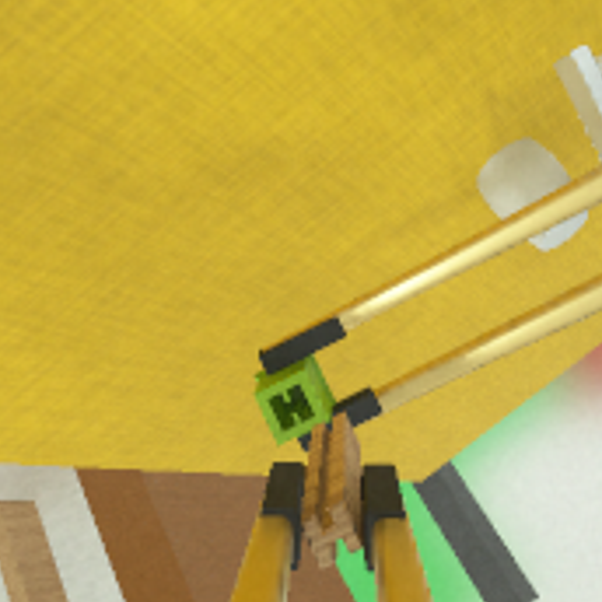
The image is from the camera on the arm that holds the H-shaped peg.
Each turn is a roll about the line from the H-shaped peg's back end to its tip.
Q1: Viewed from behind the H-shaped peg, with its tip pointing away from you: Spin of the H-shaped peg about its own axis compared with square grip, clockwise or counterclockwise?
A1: Counterclockwise
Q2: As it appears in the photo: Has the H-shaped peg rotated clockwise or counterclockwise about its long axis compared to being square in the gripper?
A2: Counterclockwise
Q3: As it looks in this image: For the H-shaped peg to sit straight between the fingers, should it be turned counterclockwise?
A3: No
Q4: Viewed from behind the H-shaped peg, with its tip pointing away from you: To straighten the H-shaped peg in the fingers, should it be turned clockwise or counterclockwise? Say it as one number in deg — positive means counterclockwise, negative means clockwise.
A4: -27
